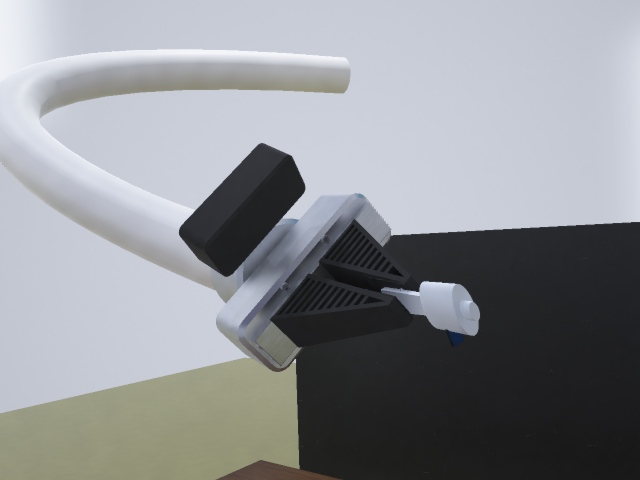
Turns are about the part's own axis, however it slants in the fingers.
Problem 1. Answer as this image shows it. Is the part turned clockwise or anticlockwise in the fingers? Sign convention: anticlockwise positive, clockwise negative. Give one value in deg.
-23

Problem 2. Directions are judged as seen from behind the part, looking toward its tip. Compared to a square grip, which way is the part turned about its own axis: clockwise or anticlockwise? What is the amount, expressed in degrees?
anticlockwise, 23 degrees

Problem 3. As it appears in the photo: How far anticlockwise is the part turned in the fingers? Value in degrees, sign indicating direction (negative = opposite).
-23

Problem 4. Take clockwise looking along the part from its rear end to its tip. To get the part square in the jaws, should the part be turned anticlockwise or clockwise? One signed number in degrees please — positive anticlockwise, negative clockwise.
-23
